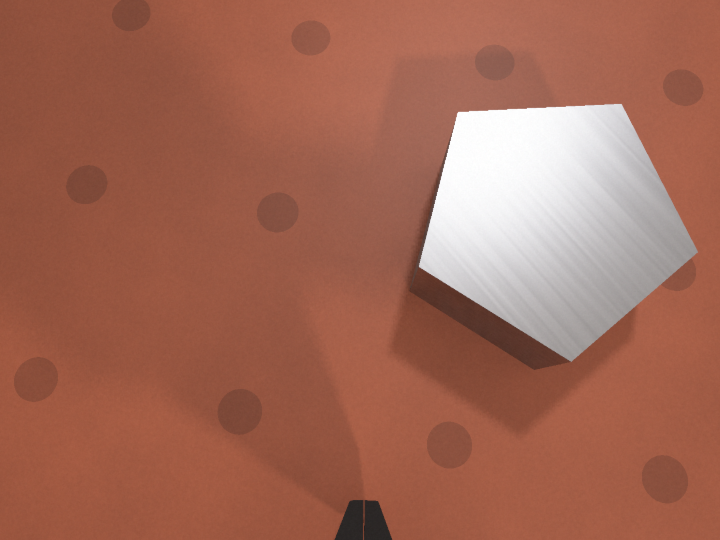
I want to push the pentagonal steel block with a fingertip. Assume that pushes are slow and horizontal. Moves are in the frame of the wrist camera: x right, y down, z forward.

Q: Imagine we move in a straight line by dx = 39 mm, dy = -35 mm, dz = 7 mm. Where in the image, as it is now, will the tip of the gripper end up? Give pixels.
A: (551, 331)

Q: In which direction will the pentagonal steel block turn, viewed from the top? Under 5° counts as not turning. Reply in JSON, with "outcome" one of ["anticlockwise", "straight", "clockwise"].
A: {"outcome": "anticlockwise"}
